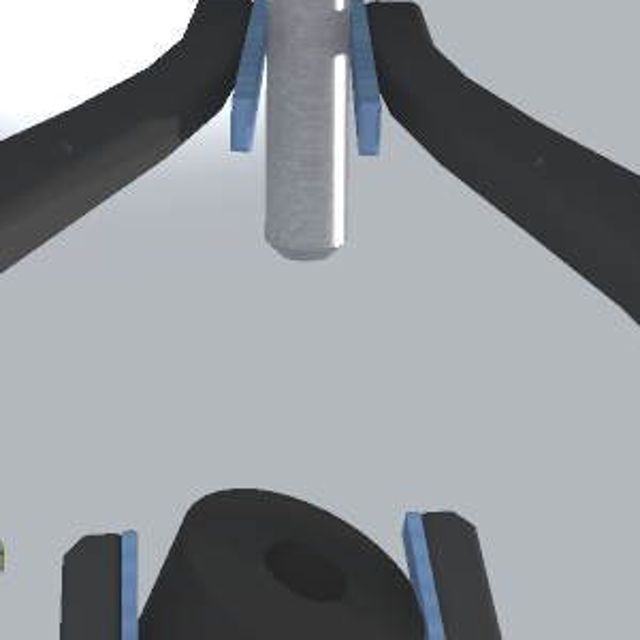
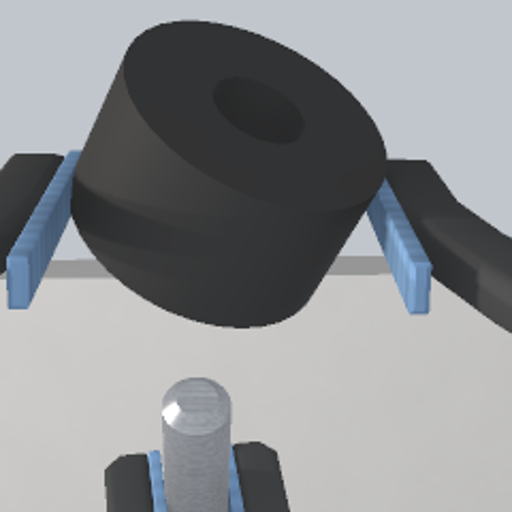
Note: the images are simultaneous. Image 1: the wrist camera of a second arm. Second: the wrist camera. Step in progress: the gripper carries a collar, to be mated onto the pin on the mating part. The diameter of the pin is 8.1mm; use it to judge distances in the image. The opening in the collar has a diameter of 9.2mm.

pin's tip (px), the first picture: (306,254)
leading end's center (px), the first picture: (305,570)
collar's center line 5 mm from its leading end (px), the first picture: (285,613)
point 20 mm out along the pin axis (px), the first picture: (303,452)
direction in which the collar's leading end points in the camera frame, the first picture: [0.40, -0.91, -0.13]
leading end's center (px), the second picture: (195,228)
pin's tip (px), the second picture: (196,397)
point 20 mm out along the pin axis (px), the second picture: (196,286)
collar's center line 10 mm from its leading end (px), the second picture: (236,152)
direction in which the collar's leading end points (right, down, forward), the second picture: [-0.40, 0.73, 0.55]
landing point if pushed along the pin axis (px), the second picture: (195,411)
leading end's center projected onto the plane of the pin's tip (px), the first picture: (309,260)

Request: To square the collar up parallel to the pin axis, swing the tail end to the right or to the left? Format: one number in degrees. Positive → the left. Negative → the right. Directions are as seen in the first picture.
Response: -23

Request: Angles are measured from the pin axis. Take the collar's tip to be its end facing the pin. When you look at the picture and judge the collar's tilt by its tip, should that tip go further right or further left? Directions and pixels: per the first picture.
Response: The tip should go further left.

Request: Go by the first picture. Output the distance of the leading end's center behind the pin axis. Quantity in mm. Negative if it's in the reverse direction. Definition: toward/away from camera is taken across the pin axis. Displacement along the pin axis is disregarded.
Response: -1.9

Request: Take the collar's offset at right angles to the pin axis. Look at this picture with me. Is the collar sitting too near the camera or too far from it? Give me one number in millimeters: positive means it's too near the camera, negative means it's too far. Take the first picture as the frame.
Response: +1.9 mm

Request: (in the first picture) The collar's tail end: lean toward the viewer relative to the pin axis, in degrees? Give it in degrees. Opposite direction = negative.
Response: -4

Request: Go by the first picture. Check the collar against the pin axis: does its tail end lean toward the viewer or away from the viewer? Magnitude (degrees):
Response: 4 degrees away

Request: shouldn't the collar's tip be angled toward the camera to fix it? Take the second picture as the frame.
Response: no

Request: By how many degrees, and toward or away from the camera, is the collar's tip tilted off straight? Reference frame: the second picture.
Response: 7 degrees, toward the camera.

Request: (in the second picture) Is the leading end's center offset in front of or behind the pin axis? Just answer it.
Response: in front
